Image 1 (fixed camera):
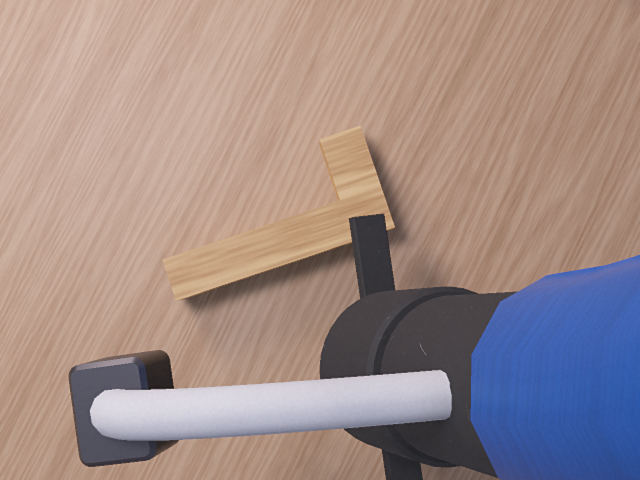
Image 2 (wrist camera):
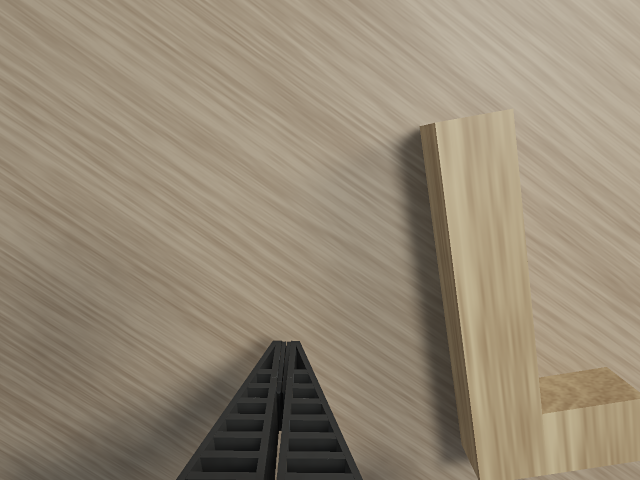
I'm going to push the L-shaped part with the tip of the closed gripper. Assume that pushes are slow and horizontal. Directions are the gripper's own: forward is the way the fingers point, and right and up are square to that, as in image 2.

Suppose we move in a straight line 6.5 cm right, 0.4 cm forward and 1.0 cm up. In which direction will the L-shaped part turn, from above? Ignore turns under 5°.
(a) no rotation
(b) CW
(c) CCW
a

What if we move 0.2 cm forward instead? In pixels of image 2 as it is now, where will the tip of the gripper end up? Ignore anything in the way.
(287, 354)

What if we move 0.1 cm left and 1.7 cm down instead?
(286, 397)

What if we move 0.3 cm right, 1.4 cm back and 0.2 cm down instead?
(295, 401)

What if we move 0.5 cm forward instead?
(288, 348)

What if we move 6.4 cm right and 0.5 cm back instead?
(504, 375)

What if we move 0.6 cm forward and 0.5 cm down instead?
(288, 357)

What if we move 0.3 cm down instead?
(287, 366)
